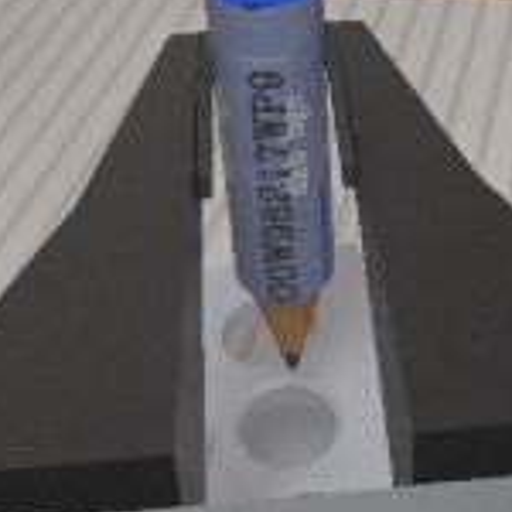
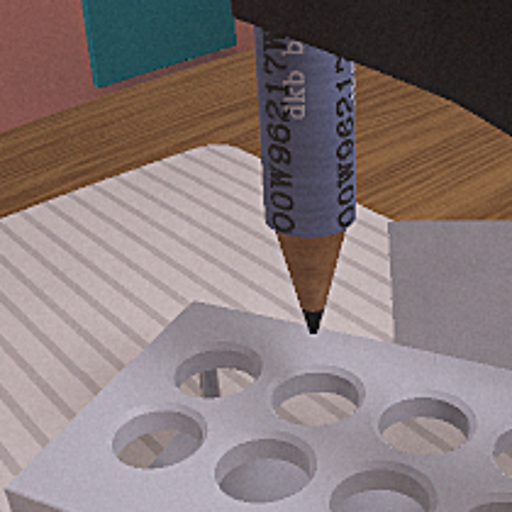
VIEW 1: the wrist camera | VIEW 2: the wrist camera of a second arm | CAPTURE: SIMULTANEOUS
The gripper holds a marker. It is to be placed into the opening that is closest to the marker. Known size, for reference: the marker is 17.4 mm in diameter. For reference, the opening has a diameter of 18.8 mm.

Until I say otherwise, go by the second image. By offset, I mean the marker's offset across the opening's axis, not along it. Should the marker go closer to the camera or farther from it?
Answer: Closer
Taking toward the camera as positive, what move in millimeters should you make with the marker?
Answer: 2.4 mm
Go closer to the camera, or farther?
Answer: Closer.
